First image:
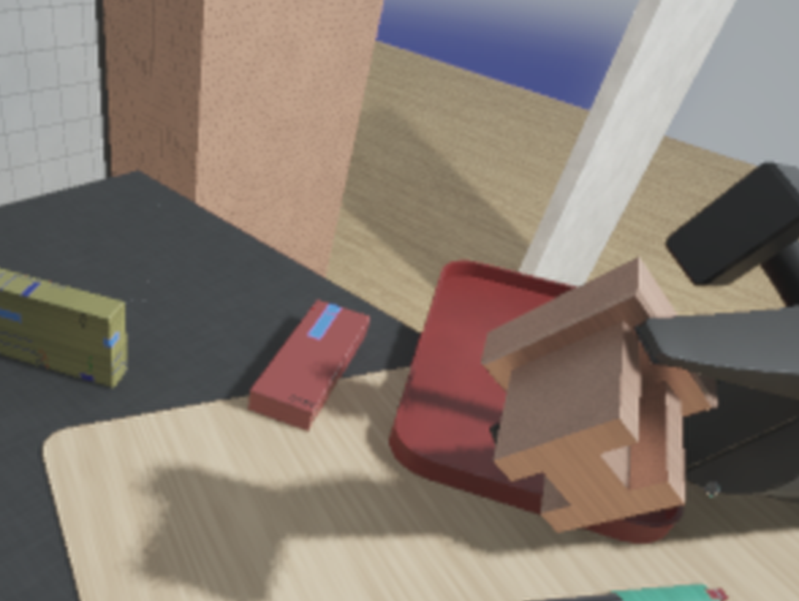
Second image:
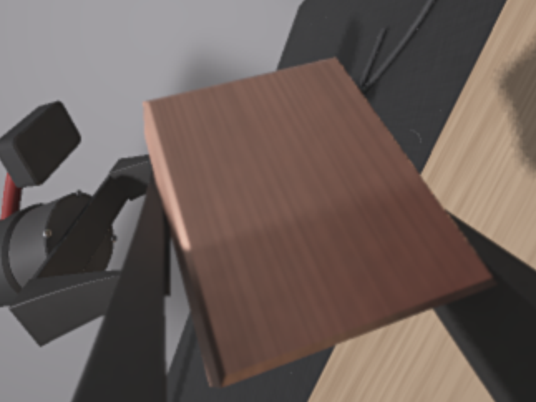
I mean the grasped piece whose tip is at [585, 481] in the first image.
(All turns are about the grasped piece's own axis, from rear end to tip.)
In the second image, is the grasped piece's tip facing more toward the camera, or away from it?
Away
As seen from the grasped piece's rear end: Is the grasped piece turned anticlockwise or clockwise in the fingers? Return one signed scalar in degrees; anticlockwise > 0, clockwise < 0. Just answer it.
15
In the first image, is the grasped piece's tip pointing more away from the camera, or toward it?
Toward
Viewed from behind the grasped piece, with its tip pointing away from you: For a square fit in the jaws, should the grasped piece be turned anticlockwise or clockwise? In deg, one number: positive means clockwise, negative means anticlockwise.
15
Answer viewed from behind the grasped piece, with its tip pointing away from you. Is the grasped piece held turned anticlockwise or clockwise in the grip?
Anticlockwise
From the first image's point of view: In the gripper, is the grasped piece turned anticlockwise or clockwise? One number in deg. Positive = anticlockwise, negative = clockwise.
-15
